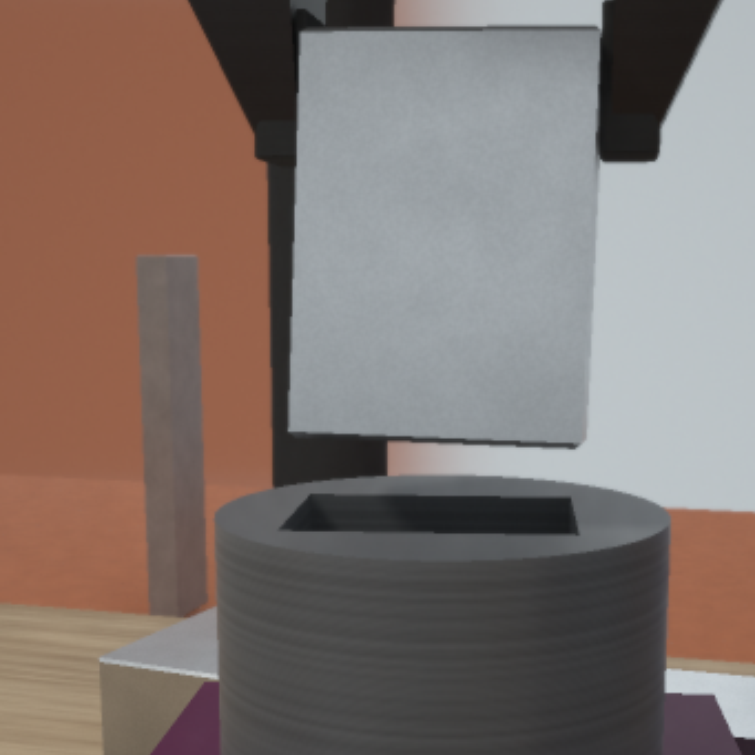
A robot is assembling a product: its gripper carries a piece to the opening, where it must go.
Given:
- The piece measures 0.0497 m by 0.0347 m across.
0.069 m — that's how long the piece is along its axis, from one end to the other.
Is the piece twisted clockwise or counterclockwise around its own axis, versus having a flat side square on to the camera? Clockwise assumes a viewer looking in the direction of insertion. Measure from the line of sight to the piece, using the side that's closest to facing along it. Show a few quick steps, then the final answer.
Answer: Across its bottom, its midline runs from (317, 435) to (578, 446)
Square to the camera, that would run from (314, 435) to (577, 445)
So it's rolled about 8° clockwise
Answer: Clockwise

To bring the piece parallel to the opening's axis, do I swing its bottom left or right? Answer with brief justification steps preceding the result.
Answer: Bottom at (445, 440)
50 mm back along its center line: (456, 159)
If it were straight, that would be at (446, 155)
The difference has a component of 10.0 px right
At about 5.68 px/mm, that's 10.0 / 5.68 = 1.8 mm
Its back end leans asin(1.8 / 50) = 2° that way, so its bottom points left
Answer: Right

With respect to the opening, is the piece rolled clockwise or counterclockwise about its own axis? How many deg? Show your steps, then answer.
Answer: Across its bottom, its midline runs from (317, 435) to (578, 446)
Matched to the opening, that would run from (315, 435) to (578, 445)
So it's rolled about 5° clockwise
Answer: Clockwise, 5°

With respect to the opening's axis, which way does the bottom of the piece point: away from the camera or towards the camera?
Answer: Towards

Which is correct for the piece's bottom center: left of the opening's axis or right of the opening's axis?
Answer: Right

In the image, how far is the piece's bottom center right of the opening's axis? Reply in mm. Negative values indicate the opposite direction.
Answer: 2.1
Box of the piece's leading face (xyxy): [295, 433, 581, 449]
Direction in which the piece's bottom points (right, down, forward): [-0.04, 1.00, 0.07]
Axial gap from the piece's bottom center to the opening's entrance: 13.1 mm
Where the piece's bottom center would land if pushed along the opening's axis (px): (445, 511)
